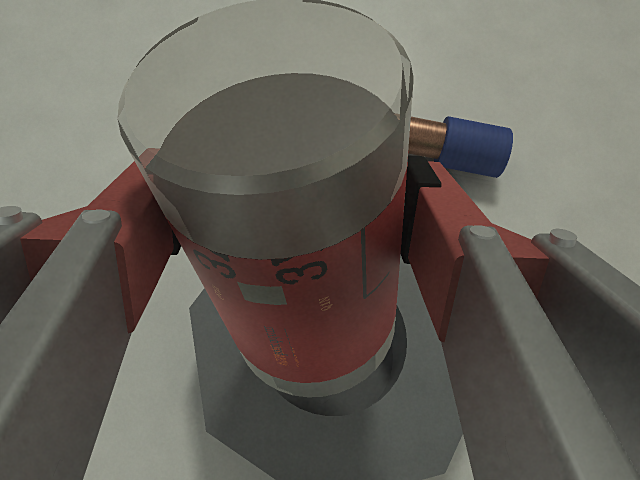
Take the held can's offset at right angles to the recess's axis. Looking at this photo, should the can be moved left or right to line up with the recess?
It should be moved right.

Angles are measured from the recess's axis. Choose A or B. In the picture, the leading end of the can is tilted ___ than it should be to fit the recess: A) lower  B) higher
A

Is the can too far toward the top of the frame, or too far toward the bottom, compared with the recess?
Too far toward the bottom

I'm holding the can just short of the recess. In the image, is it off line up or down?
down

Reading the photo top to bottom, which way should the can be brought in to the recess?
Toward the top

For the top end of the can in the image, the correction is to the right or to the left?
right

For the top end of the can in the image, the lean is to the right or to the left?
left

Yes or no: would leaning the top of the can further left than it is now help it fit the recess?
no
